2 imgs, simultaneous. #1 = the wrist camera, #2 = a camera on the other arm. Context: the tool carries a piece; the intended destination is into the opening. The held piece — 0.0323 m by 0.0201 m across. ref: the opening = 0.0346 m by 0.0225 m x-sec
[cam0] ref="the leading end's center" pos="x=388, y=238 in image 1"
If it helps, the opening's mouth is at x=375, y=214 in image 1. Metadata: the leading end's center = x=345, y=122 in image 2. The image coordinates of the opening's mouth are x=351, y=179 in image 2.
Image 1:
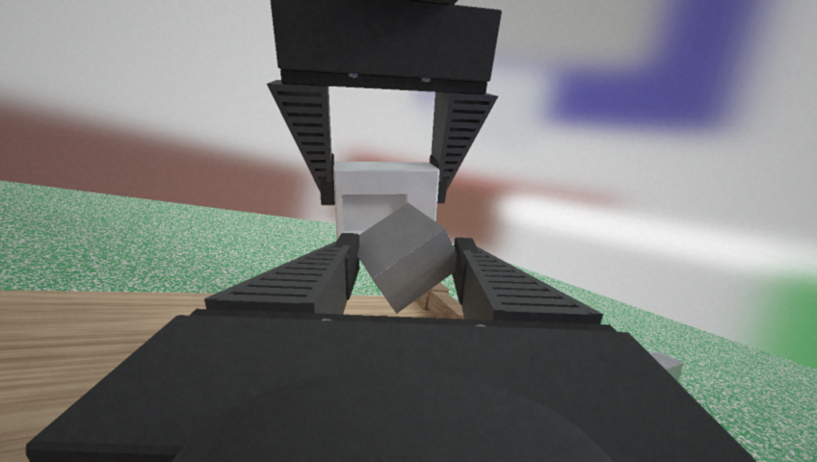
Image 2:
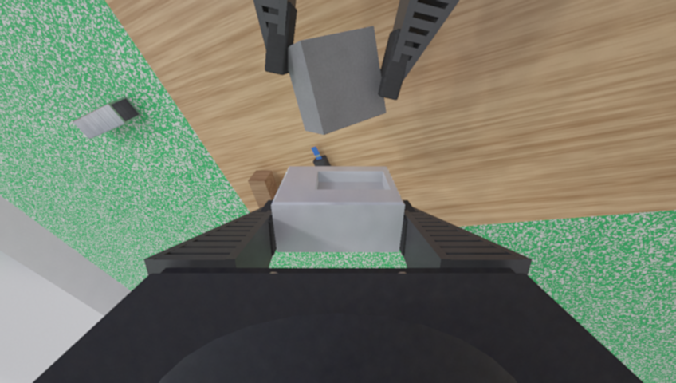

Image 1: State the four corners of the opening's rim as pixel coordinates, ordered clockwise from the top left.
x=342, y=194, x=407, y=194, x=406, y=232, x=343, y=235
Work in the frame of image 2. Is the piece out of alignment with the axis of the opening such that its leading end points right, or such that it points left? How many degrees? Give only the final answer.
12.9 degrees right
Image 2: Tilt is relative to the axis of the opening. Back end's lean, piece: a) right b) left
b
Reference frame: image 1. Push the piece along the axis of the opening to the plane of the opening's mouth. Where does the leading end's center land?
x=381, y=219
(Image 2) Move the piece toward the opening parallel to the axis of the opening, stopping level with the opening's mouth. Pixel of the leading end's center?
x=344, y=177
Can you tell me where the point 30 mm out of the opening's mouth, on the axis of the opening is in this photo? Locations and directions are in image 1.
x=381, y=235
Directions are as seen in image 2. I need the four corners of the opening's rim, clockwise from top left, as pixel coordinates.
x=317, y=171, x=382, y=171, x=390, y=189, x=314, y=189
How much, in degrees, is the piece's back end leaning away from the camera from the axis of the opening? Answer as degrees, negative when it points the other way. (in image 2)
+0.4
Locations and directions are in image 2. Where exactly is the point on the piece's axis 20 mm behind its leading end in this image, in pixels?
x=335, y=75
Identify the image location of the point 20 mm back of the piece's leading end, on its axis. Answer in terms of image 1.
x=405, y=256
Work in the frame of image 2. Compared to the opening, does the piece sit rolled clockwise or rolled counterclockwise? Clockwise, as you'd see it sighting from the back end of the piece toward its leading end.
counterclockwise
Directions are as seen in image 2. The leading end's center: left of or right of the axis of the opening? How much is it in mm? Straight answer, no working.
3.5 mm left
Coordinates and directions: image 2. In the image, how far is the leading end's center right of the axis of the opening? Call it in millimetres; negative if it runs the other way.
-3.5
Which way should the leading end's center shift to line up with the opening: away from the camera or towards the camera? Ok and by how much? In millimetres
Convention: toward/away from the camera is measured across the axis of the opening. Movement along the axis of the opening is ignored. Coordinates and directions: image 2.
2.6 mm towards
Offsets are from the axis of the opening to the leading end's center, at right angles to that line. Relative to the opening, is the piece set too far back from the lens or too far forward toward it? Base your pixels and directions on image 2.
Too far back from the lens, 2.6 mm.
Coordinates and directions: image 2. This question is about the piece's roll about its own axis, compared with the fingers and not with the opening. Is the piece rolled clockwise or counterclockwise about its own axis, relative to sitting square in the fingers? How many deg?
29.1 degrees counterclockwise
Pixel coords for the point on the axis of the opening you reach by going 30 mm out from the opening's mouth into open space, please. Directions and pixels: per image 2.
x=352, y=117
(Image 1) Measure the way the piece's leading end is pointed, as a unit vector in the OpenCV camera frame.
[-0.40, -0.36, 0.84]
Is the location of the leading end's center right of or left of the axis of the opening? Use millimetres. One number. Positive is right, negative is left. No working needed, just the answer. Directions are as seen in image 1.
+2.4
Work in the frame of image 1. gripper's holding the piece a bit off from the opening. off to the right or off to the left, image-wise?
to the right
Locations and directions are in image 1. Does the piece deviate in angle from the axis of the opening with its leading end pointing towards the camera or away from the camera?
towards
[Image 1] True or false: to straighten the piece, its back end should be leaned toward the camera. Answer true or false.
true
